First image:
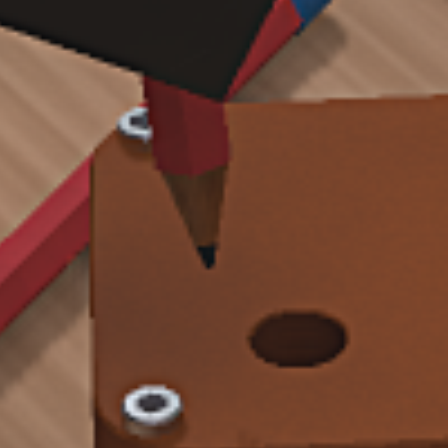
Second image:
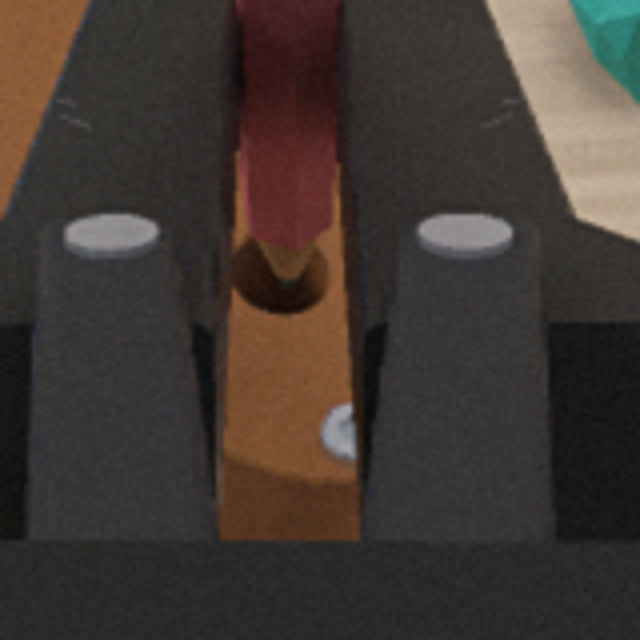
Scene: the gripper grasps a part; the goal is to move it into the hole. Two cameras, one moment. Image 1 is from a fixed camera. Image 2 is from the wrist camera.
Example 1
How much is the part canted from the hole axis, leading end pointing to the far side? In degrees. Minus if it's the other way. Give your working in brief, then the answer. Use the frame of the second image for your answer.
Leading end at (288, 285)
30 mm back along its center line: (286, 77)
If it were straight, that would be at (333, 61)
The difference has a component of 22.5 px to the near side
At about 10.54 px/mm, that's 22.5 / 10.54 = 2.1 mm
Its back end leans asin(2.1 / 30) = 4° that way, so its leading end points to the far side
So: 4
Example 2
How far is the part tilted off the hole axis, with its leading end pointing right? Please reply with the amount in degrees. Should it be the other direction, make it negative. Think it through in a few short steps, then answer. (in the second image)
Leading end at (288, 285)
30 mm back along its center line: (286, 77)
If it were straight, that would be at (333, 61)
The difference has a component of 42.3 px left
At about 13.67 px/mm, that's 42.3 / 13.67 = 3.1 mm
Its back end leans asin(3.1 / 30) = 6° that way, so its leading end points right
So: 6
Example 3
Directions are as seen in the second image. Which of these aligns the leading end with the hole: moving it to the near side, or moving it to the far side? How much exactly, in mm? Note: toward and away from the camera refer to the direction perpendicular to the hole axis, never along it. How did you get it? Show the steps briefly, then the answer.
The second image: leading end at (288, 285), hole at (281, 271)
The first image: leading end at (209, 266), hole at (298, 337)
Let g be the gap along the axis, d the offset away from the second image's camera, and s the offset to the right in the second image
s ≈ 0.8 mm
In the second image it looks -1.0 mm out along the axis: 0.56 g + 0.83 d = -1.0
In the first image it looks 6.8 mm out along the axis: 0.81 g + 0.12 d - 0.58 s = 6.8
Solving: g = 10.2 mm, d = -8.1 mm
So: far side, 8.1 mm
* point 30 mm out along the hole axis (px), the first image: (289, 67)
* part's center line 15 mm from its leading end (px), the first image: (187, 123)
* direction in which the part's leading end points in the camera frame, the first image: [0.06, 0.86, 0.51]
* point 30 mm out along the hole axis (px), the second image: (322, 60)
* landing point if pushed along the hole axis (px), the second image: (275, 349)
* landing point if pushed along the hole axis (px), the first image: (213, 356)
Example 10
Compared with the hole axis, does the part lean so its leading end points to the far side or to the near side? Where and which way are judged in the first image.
near side
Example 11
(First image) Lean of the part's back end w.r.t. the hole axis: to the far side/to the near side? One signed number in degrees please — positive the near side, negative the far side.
-5
